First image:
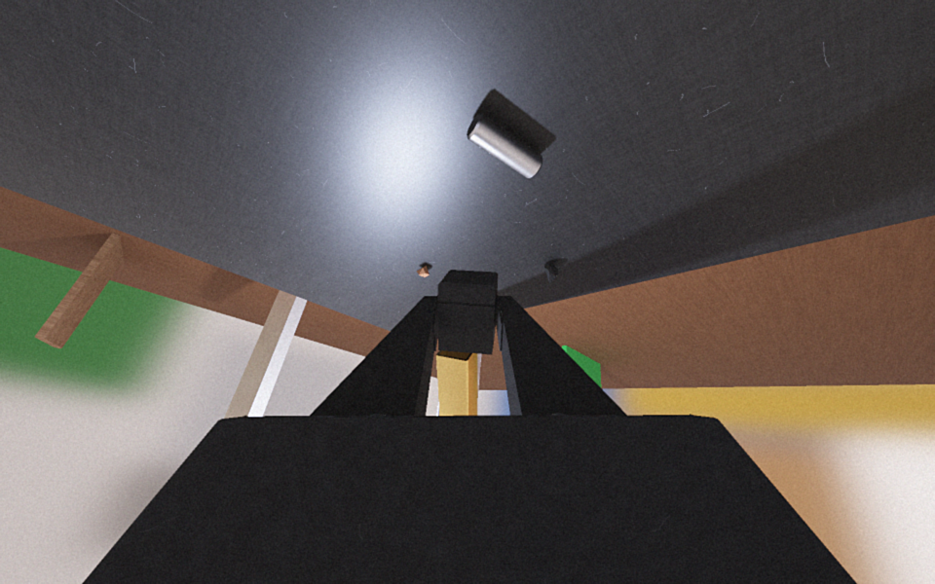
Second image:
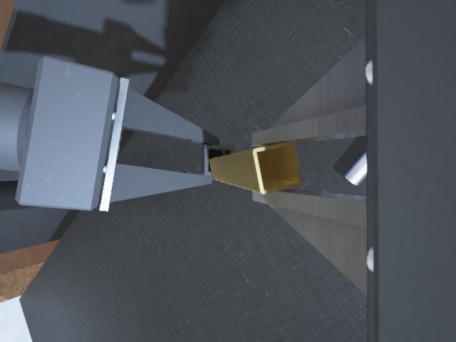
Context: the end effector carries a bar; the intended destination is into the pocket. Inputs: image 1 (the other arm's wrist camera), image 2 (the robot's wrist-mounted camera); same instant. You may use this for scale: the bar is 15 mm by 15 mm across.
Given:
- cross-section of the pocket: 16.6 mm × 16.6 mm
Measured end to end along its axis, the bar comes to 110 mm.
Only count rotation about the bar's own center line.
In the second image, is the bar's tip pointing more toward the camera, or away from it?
away

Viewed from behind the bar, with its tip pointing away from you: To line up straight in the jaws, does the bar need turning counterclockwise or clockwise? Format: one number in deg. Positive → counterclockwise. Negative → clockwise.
-11.1
